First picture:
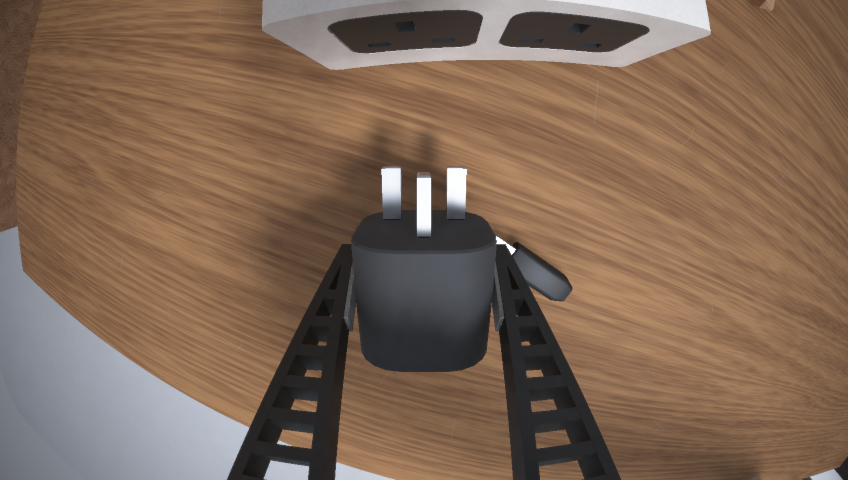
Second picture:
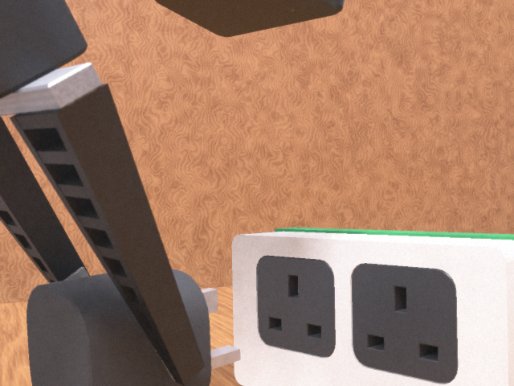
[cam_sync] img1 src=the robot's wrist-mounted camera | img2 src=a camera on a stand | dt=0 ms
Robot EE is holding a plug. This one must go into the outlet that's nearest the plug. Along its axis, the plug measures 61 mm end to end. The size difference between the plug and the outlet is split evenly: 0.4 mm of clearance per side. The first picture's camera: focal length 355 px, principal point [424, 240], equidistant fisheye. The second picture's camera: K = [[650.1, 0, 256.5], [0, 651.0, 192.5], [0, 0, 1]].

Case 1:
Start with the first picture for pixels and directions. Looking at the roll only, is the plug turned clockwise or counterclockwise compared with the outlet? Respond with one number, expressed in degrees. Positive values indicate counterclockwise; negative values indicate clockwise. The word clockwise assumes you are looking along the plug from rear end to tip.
-4

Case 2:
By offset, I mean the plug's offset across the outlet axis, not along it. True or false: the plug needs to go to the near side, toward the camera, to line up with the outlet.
False

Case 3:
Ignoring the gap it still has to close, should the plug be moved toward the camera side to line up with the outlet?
No

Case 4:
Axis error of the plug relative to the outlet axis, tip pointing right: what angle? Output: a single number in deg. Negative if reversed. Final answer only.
3

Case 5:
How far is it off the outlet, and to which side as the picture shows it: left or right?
3 mm to the right

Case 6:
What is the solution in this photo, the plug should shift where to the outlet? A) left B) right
A

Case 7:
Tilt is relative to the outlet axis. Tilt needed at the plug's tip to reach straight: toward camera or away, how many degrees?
Away, 4°

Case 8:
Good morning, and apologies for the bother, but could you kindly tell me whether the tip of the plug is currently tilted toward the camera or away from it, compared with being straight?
Toward
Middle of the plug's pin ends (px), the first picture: [423, 170]
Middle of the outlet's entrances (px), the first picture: [408, 34]
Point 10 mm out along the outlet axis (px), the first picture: [409, 63]
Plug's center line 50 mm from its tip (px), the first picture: [423, 310]
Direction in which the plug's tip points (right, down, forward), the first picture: [0.00, -0.94, -0.33]
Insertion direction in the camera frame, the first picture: [-0.05, -0.96, -0.26]
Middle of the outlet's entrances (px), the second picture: [293, 304]
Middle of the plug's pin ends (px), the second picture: [215, 319]
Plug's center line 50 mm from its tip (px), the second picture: [88, 353]
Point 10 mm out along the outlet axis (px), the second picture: [276, 307]
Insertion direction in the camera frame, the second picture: [0.72, -0.01, 0.69]
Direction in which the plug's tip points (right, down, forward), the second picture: [0.76, -0.08, 0.65]
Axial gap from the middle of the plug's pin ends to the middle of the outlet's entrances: 44 mm
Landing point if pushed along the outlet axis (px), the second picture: [298, 303]
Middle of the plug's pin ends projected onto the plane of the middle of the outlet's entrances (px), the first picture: [417, 33]
